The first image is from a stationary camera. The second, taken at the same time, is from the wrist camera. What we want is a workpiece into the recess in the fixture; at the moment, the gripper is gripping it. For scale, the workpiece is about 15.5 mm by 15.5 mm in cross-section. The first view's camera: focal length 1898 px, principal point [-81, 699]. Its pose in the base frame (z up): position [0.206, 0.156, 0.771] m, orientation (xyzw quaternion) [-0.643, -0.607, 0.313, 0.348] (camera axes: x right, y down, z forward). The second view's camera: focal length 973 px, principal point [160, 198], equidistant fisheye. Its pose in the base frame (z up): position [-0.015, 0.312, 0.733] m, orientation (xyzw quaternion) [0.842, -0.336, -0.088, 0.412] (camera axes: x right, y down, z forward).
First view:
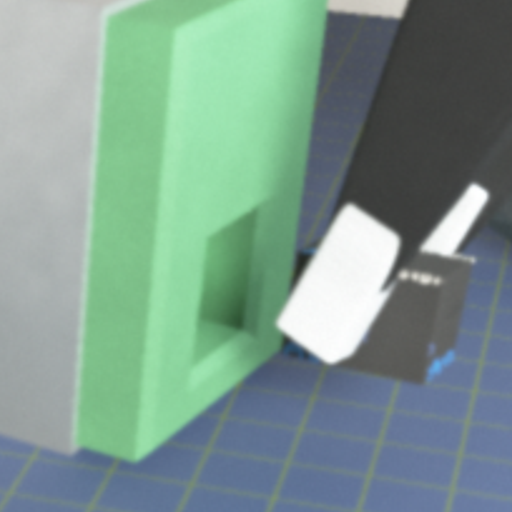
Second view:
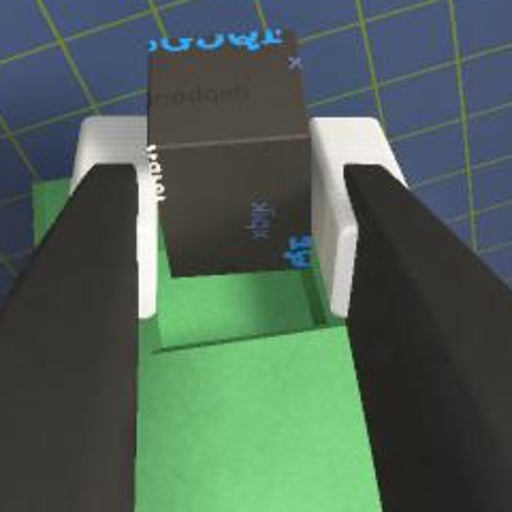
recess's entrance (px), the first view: [232, 292]
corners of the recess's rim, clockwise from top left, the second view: [141, 209], [293, 189], [328, 315], [161, 339]
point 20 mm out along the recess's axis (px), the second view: [232, 153]
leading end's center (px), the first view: [305, 292]
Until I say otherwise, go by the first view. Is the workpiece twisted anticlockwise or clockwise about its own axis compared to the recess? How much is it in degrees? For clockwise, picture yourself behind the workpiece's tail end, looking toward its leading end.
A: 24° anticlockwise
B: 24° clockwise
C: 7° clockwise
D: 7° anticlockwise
C
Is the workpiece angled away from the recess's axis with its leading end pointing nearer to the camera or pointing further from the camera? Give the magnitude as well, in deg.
nearer, 3°
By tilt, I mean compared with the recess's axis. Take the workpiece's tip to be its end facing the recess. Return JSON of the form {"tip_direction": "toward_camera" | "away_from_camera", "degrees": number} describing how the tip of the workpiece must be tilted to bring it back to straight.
{"tip_direction": "away_from_camera", "degrees": 3}
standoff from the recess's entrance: 11.7 mm
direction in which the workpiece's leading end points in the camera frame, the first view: [-0.87, -0.28, 0.40]
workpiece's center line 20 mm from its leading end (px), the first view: [436, 319]
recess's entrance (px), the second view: [231, 260]
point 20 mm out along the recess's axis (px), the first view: [355, 322]
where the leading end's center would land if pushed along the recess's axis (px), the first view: [233, 274]
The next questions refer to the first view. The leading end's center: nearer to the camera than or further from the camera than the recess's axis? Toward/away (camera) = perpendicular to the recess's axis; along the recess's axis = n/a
nearer
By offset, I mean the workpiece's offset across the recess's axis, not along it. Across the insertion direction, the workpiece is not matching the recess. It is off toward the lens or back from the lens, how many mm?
Toward the lens, 1.2 mm.
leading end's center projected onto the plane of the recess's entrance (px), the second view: [236, 278]
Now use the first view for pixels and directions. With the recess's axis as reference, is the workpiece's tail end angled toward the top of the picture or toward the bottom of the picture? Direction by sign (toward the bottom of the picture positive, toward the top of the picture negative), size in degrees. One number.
-2
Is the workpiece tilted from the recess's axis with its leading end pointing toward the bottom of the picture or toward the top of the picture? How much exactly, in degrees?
down, 2°
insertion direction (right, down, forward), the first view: [-0.84, -0.32, 0.45]
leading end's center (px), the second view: [237, 219]
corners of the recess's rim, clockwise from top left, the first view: [209, 247], [268, 208], [253, 332], [195, 376]
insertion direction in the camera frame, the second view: [0.05, 0.64, 0.76]
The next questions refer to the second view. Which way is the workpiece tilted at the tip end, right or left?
Right
